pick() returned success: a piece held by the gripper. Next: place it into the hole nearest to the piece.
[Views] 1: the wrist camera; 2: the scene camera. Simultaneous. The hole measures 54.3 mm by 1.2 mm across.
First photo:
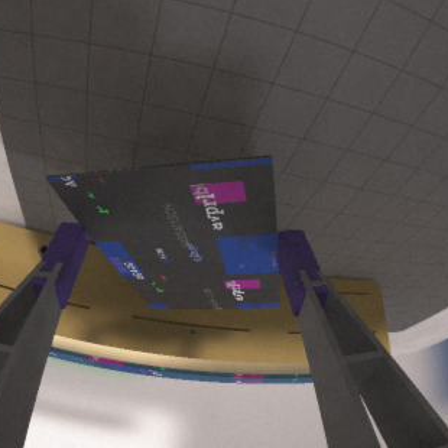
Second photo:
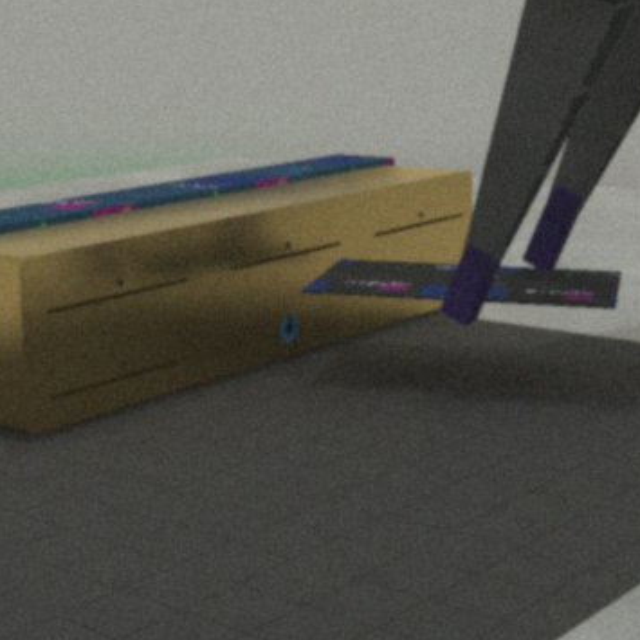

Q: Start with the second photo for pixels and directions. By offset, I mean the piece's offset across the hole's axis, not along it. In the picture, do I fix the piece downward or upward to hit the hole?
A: Fix it upward in the picture.
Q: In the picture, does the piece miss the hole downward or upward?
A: It misses downward in the picture.
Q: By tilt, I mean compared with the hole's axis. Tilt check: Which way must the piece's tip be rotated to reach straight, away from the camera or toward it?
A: The tip must be rotated 25° away from the camera.
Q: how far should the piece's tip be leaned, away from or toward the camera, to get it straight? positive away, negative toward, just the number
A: +25°
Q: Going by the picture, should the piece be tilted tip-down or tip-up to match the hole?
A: tip-up
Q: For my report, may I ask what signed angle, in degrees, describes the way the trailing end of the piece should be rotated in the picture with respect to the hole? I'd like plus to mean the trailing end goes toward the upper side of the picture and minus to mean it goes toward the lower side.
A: -4°
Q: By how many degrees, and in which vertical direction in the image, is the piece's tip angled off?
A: 4° down
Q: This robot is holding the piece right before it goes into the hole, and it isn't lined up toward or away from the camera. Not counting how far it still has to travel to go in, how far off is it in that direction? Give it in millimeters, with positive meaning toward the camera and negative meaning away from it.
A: +3.8 mm
